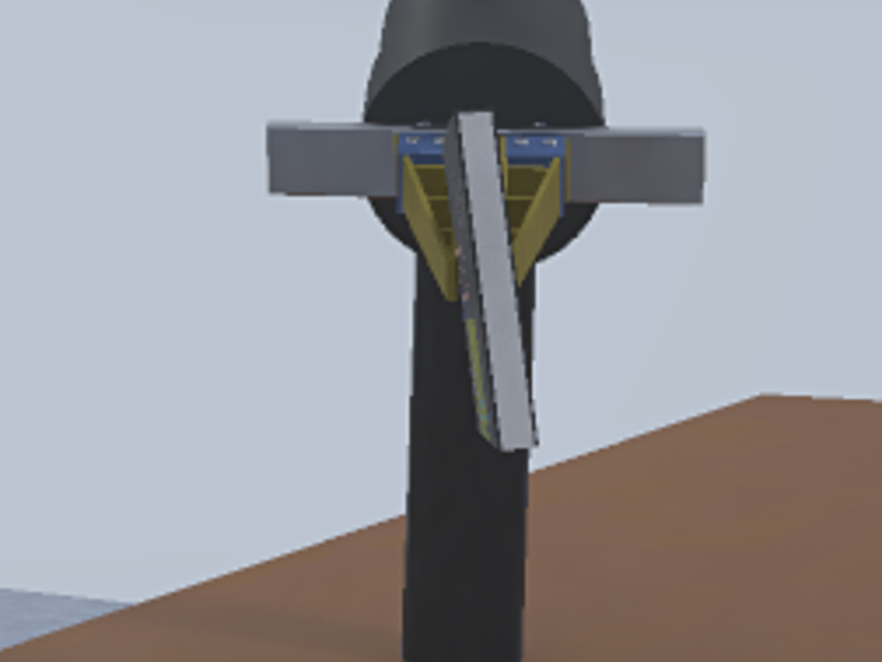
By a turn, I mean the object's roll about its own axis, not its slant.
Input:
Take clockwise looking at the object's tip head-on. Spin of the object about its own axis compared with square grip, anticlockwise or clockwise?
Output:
Anticlockwise

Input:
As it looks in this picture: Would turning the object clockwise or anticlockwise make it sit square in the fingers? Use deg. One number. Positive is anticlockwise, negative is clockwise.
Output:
-7.3

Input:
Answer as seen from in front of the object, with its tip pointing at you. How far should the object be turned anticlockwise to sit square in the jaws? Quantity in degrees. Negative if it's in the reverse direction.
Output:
-7.3

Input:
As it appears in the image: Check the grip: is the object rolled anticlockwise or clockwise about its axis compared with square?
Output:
Anticlockwise
